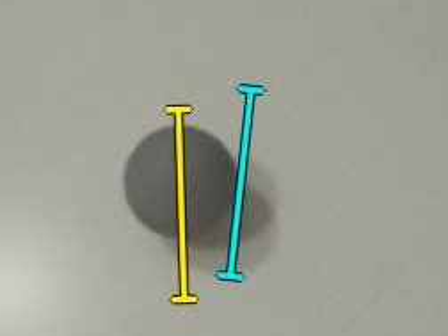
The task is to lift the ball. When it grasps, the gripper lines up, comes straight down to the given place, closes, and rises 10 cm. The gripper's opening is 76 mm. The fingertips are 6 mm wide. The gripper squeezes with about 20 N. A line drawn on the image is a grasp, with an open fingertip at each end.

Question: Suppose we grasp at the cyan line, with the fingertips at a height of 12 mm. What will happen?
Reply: A finger catches its edge, and pushes it aside.
